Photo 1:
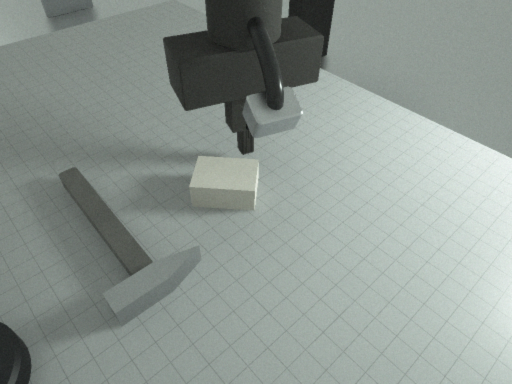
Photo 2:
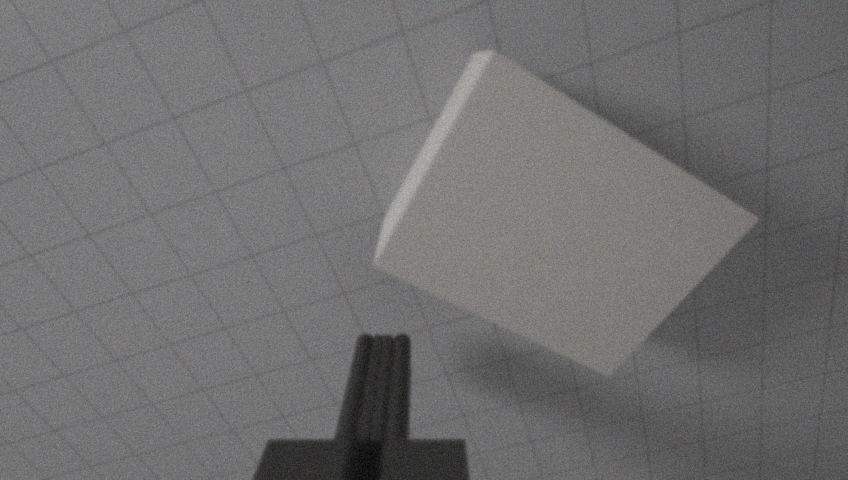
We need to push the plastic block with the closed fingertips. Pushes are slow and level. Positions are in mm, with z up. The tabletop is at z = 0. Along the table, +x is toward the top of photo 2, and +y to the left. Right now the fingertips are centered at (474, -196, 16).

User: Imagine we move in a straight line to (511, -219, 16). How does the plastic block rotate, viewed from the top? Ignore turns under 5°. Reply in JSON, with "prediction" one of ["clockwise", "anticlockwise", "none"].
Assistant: {"prediction": "clockwise"}

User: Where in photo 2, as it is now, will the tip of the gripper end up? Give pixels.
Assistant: (473, 233)
